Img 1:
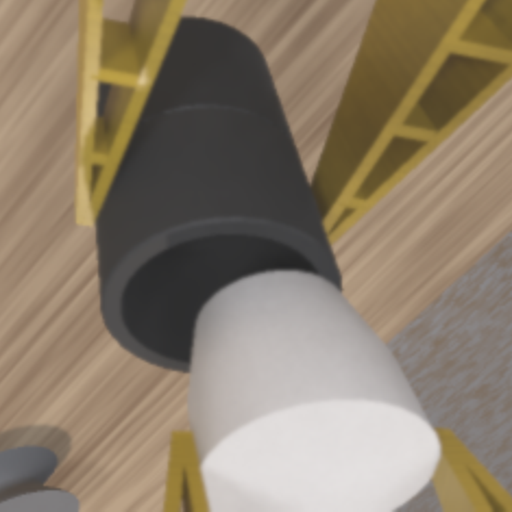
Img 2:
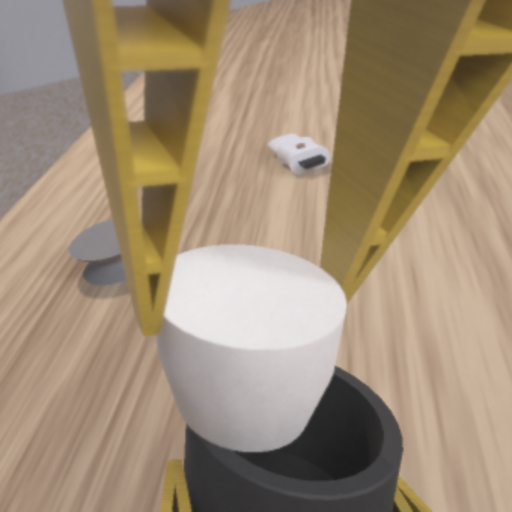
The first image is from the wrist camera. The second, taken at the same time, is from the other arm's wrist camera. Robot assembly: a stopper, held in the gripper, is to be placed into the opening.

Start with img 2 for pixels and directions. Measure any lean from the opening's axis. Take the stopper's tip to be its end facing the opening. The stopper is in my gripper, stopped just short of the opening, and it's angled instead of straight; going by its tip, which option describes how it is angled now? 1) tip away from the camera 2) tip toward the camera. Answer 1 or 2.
1
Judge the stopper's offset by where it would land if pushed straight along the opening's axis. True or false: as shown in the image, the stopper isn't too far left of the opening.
False
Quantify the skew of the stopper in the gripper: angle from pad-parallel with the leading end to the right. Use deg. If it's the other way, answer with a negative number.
+3
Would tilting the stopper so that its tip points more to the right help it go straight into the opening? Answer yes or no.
no
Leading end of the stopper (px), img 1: (270, 322)
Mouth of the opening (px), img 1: (221, 303)
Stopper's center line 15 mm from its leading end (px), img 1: (297, 407)
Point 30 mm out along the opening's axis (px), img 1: (259, 491)
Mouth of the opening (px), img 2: (290, 410)
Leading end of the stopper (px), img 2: (240, 400)
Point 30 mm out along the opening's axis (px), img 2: (305, 271)
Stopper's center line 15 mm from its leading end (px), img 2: (243, 335)
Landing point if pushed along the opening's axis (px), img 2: (240, 404)
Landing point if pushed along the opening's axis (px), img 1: (269, 318)
